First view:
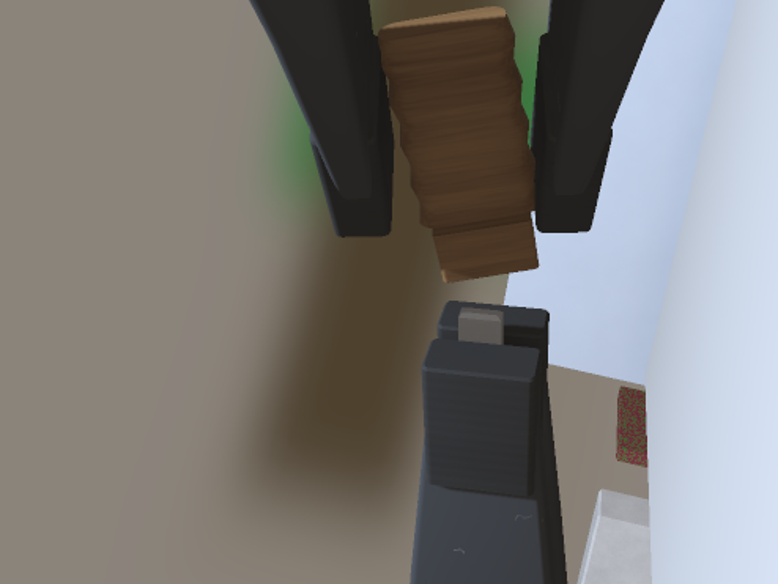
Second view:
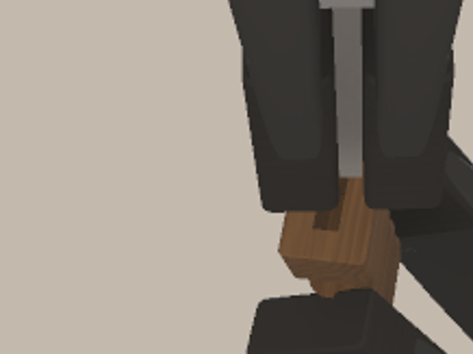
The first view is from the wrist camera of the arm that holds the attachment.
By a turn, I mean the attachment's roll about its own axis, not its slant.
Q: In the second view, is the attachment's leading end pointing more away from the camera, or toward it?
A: Toward
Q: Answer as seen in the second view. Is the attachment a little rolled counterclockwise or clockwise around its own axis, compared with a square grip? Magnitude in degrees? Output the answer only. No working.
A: 1° clockwise
